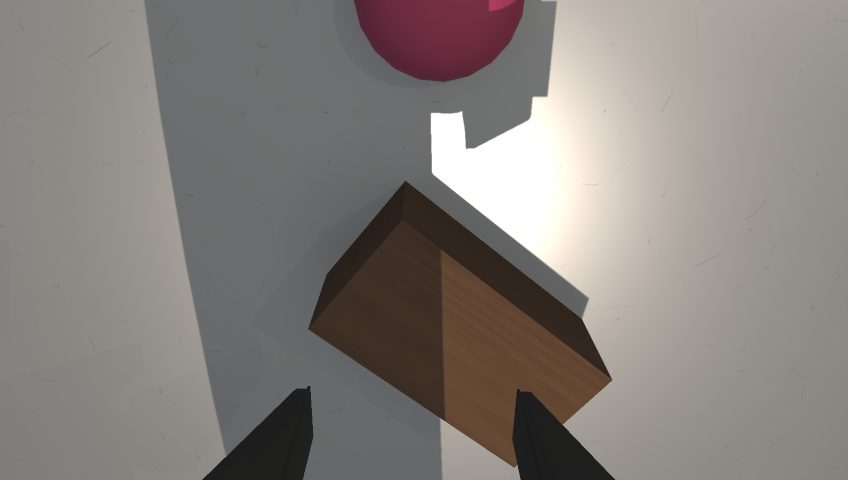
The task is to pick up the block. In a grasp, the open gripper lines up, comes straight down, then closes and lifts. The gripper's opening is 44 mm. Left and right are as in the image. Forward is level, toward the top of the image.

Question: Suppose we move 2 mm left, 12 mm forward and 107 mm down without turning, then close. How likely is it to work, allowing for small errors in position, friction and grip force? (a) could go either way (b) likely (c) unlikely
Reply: c

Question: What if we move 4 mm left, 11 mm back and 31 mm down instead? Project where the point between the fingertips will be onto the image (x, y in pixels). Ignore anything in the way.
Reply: (399, 372)

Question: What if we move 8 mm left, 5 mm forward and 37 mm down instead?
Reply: (384, 309)

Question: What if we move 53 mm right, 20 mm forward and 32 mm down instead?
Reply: (623, 267)

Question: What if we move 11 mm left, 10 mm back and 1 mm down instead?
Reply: (364, 445)

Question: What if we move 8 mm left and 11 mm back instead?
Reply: (379, 453)

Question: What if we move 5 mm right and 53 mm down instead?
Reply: (432, 298)
